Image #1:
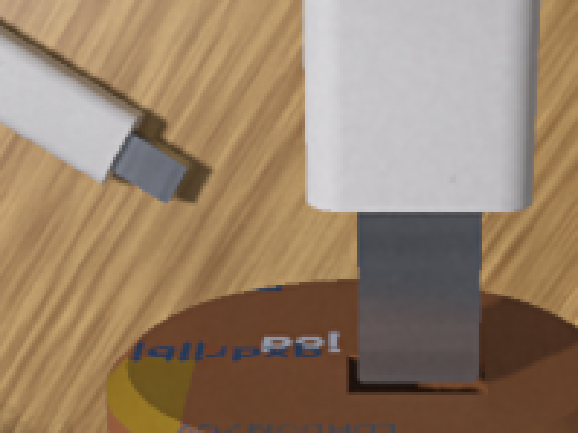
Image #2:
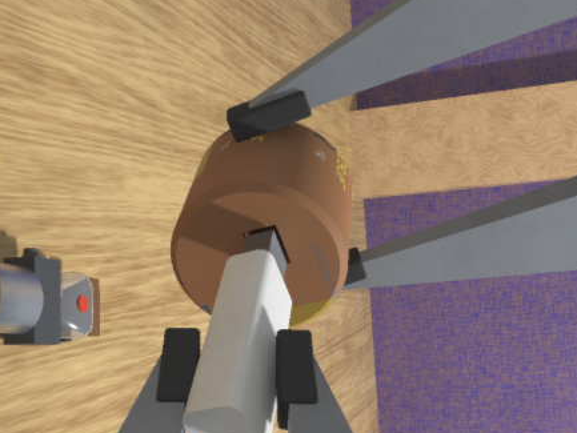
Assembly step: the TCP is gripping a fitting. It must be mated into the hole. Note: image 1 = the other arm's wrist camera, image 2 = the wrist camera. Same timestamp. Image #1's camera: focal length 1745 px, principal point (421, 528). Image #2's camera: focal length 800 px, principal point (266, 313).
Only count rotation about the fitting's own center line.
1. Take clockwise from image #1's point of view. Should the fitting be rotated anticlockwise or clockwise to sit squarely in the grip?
Clockwise
